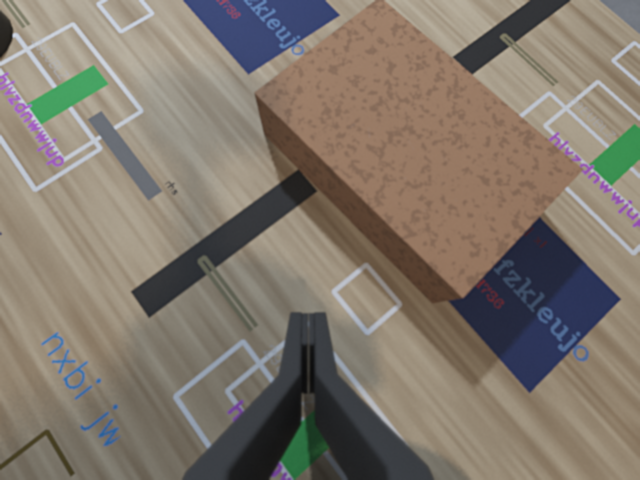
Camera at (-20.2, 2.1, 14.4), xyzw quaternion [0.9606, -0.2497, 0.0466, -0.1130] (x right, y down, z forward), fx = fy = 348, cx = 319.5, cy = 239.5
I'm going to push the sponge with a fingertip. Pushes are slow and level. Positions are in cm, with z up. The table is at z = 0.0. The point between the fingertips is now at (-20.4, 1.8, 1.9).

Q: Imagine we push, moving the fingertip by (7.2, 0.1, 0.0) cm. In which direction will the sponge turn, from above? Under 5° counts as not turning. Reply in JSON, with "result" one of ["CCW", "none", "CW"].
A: {"result": "CCW"}
